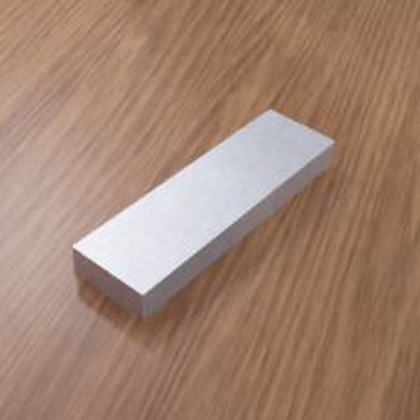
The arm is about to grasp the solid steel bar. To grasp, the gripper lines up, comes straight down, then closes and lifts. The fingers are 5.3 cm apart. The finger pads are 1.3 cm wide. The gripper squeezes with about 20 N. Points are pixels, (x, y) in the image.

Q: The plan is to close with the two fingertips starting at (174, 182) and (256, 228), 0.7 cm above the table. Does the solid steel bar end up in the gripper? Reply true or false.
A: true
